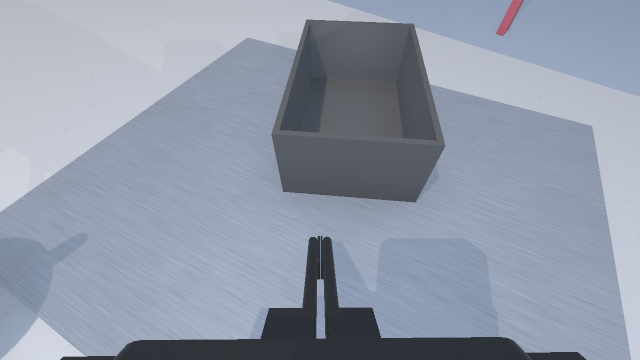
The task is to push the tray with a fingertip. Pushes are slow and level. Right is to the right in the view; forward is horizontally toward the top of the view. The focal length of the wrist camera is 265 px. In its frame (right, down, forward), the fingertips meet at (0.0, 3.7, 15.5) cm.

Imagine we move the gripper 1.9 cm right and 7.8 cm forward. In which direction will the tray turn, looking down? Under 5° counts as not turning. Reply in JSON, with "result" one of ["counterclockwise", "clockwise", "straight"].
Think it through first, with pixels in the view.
The push goes from (320, 243) to (344, 146).
In the view, it goes mostly up.
The center of mass is at (353, 107).
The push's line passes through the center of mass.
Pushing up, through the center of mass, slides it with almost no turn.
Answer: {"result": "straight"}

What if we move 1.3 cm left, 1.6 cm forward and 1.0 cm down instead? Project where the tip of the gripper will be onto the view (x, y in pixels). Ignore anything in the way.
(300, 226)
